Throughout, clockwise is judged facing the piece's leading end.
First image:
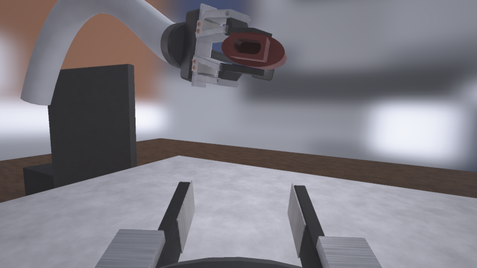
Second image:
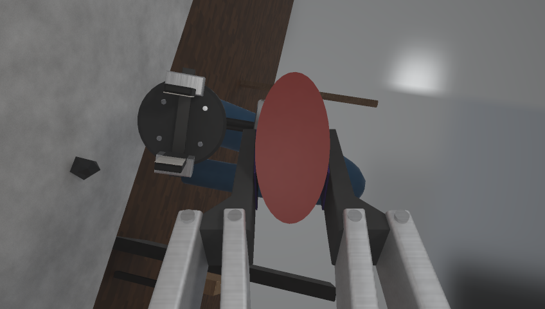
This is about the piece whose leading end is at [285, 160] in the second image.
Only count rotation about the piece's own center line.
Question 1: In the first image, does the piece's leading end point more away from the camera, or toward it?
toward
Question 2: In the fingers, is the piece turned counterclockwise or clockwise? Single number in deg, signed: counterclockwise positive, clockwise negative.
+3
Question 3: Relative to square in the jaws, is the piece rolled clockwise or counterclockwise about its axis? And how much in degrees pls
3 degrees counterclockwise
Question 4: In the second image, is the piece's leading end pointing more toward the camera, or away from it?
away
